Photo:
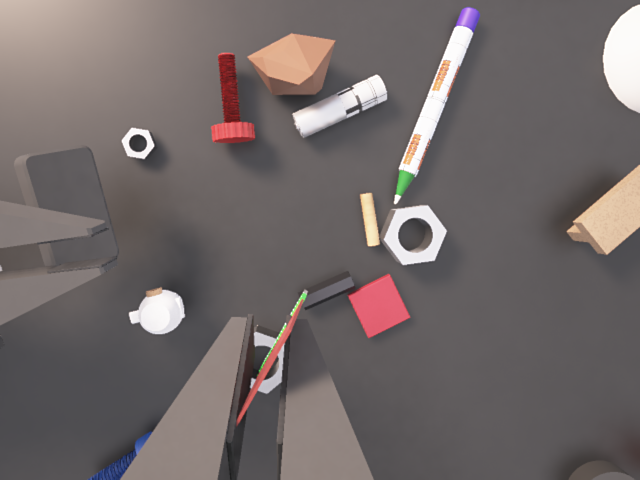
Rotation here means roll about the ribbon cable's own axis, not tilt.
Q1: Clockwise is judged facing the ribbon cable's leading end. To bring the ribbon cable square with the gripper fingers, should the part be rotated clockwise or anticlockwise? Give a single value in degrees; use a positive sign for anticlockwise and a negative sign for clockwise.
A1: -28

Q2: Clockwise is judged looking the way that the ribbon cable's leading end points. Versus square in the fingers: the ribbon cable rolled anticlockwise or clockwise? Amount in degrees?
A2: clockwise, 28°

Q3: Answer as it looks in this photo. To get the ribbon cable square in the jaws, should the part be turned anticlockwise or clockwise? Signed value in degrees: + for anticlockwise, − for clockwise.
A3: +28

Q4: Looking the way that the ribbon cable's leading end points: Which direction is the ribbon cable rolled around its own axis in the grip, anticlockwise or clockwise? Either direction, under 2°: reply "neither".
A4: clockwise
